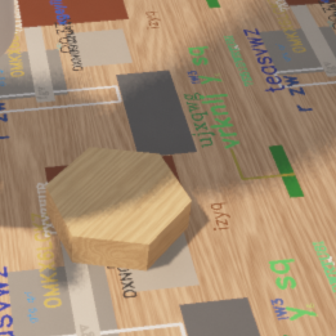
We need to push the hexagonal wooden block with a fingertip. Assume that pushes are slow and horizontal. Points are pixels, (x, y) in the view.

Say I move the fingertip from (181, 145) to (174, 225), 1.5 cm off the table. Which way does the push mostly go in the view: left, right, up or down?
down

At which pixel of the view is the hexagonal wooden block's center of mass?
(117, 206)

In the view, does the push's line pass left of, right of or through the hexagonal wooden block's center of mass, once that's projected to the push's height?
Right of it

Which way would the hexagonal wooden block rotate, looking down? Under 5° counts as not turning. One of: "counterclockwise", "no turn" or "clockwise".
clockwise
